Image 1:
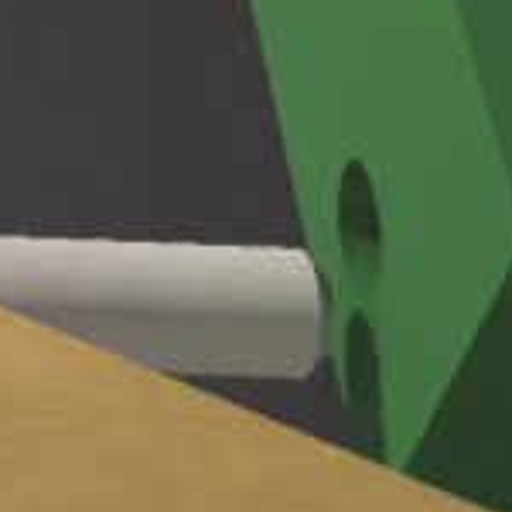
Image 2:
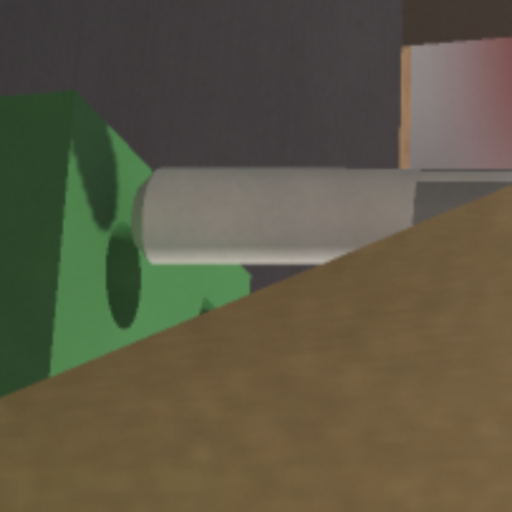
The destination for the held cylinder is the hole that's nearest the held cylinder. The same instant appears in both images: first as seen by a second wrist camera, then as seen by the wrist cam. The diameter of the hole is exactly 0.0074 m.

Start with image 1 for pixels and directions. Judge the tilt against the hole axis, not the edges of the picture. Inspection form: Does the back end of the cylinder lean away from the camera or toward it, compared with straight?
The back end leans 4° toward the camera.
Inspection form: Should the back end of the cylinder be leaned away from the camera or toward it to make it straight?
The back end should be leaned 4° away from the camera.
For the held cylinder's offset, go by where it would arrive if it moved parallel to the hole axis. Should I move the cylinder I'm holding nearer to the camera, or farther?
I should move it nearer.
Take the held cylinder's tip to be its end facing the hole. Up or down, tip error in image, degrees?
Down 4°
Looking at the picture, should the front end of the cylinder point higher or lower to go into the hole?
higher
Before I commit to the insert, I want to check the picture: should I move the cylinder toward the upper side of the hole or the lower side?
Move it toward the upper side in the picture.
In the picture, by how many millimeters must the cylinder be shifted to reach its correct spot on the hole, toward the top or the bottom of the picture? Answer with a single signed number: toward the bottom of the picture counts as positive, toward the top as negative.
-4.0 mm
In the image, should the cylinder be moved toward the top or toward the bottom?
Top
